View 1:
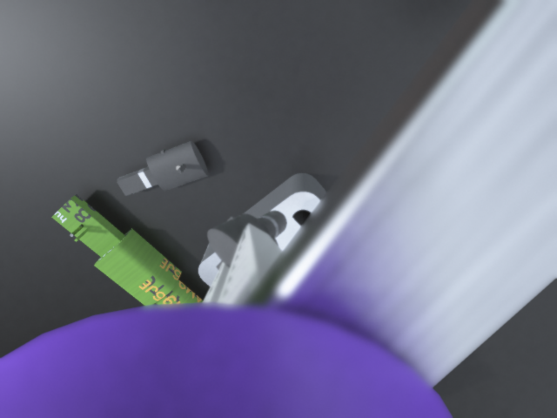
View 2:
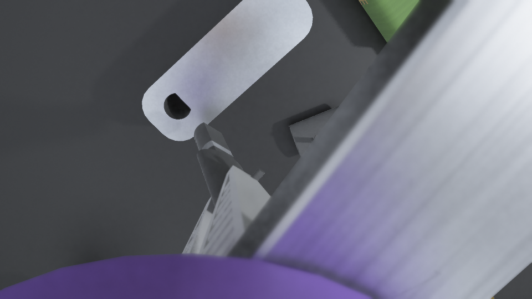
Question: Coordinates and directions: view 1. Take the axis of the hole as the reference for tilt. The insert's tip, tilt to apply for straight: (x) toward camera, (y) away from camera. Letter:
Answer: x
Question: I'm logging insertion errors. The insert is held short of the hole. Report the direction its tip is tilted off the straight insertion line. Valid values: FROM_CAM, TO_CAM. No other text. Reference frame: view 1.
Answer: FROM_CAM
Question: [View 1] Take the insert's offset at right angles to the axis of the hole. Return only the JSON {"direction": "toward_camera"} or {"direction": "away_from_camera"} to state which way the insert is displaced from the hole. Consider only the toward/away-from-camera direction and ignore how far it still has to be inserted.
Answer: {"direction": "toward_camera"}
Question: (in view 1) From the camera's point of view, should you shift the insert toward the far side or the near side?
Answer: The far side
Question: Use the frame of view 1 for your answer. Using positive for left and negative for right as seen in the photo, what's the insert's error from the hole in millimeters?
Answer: +10 mm
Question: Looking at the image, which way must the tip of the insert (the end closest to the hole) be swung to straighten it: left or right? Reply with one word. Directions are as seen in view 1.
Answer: left
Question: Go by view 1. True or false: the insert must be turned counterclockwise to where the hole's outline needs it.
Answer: False
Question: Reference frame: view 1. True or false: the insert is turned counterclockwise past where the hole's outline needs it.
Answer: True
